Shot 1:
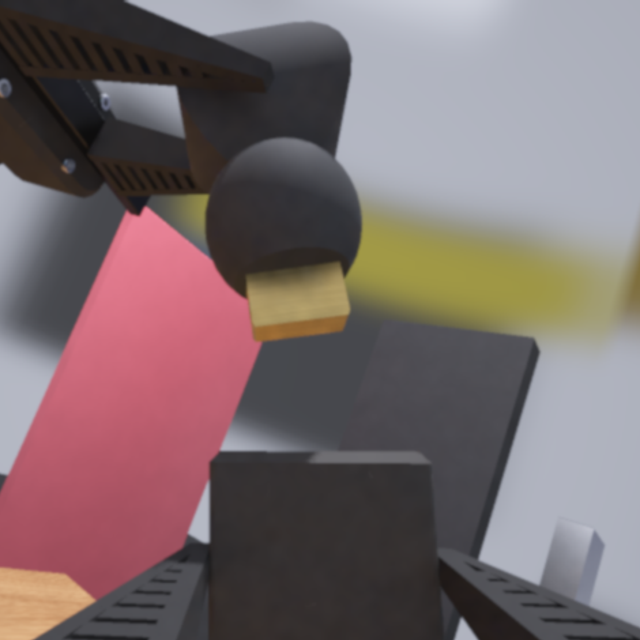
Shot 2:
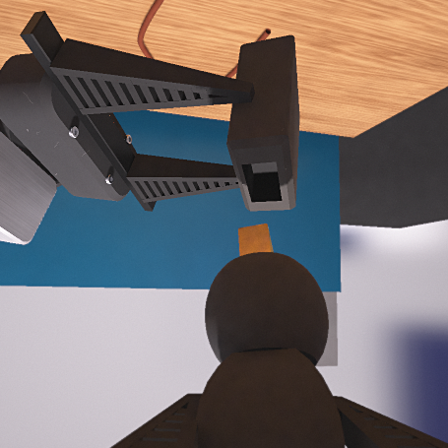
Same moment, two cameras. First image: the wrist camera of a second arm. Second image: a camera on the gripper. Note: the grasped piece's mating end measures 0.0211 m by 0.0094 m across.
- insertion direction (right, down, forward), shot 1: [-0.01, 0.98, -0.18]
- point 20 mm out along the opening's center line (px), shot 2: (258, 229)
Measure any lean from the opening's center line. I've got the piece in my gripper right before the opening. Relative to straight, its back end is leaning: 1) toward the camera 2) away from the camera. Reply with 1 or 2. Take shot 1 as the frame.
2
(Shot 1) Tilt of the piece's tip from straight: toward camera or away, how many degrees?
Toward, 9.1°
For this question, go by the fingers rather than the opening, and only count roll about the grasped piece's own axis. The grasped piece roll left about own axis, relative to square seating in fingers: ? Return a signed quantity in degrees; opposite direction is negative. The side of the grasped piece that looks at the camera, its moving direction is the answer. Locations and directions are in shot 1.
-12.6
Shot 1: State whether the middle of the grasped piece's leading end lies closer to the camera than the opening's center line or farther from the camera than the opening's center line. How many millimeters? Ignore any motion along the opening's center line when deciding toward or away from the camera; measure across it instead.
farther, 0.3 mm
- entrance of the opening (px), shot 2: (262, 183)
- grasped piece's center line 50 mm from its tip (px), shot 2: (271, 392)
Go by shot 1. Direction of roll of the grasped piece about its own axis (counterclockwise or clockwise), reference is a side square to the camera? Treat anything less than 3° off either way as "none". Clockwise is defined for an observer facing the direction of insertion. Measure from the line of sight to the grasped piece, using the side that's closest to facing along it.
counterclockwise
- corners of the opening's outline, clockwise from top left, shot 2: (241, 164), (276, 161), (282, 200), (251, 202)
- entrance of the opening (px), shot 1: (317, 451)
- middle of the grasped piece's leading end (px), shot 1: (300, 328)
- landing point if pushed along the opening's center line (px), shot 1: (303, 451)
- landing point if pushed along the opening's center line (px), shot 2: (263, 179)
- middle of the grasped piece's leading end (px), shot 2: (257, 243)
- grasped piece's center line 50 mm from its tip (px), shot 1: (268, 152)
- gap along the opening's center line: 27.1 mm
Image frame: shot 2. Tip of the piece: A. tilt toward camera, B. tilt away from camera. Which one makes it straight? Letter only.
A
